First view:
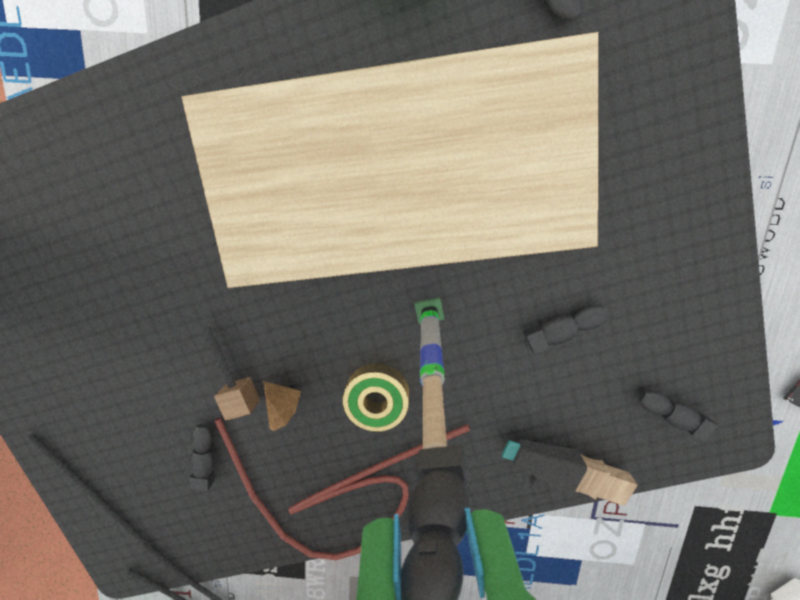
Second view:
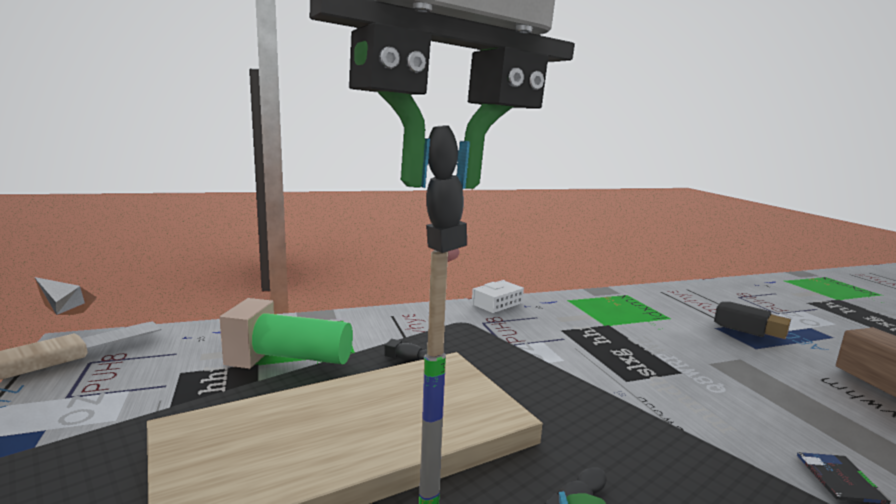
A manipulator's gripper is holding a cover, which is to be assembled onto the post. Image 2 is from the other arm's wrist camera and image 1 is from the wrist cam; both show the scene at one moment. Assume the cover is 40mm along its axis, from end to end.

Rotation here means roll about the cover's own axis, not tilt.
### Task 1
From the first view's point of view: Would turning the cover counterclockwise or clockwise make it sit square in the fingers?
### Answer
clockwise
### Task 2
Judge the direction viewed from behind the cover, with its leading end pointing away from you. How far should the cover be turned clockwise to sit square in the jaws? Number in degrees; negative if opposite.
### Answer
+9
